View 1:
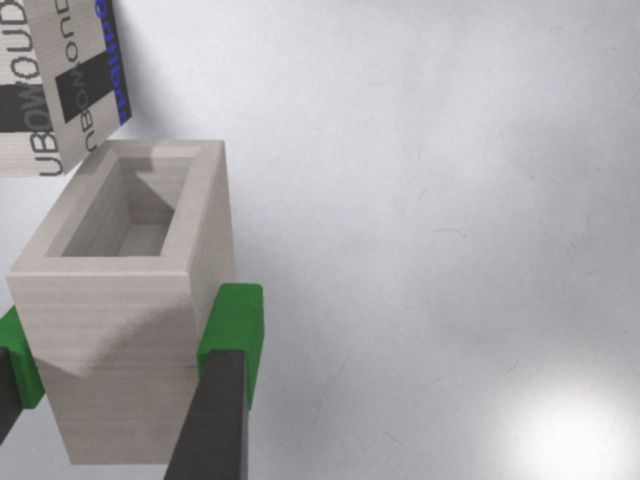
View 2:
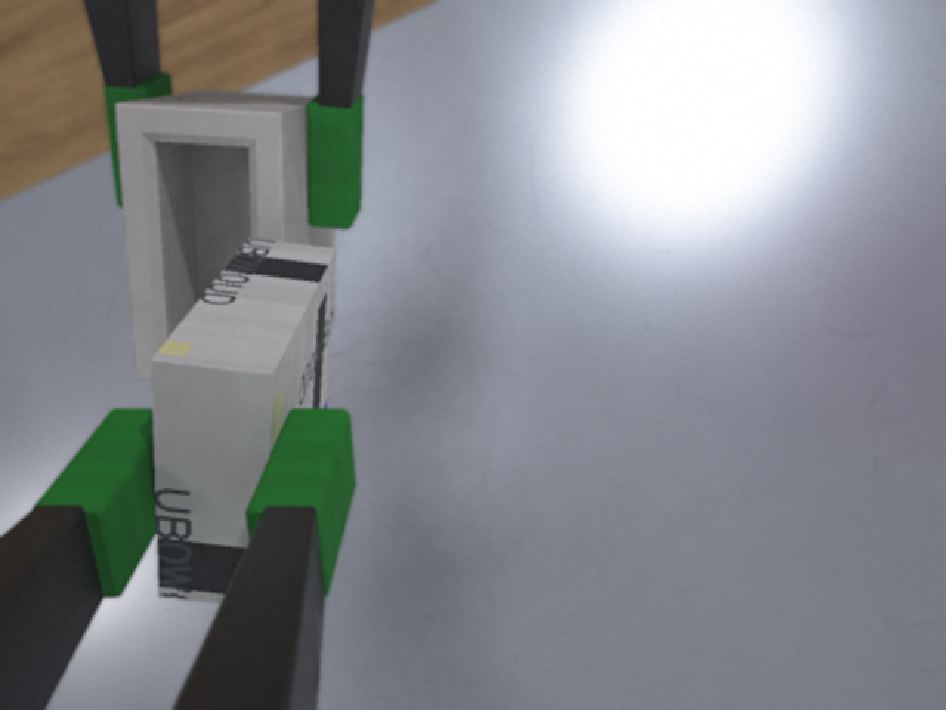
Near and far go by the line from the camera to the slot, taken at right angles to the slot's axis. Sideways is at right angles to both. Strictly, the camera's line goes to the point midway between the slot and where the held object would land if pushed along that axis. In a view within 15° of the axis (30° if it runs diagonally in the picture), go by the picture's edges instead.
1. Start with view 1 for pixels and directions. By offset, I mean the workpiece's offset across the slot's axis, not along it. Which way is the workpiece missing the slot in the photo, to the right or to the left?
It's missing it to the left.
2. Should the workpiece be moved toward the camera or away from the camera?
toward the camera
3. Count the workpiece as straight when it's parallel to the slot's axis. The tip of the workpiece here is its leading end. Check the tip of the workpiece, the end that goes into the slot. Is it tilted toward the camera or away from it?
Toward the camera
